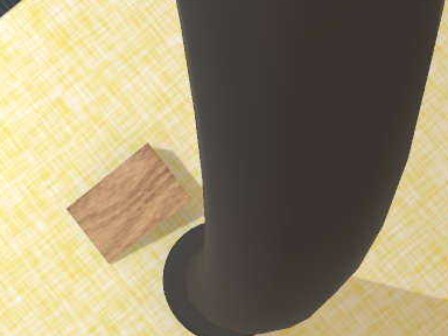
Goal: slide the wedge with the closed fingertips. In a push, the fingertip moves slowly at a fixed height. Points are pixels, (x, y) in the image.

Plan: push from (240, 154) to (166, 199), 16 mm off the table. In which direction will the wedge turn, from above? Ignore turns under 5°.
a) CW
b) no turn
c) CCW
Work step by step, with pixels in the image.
In the image, it goes mostly left.
The center of mass is at (138, 195).
The push's line passes below the center of mass.
Pushing left, below the center of mass, turns it clockwise.
Answer: a
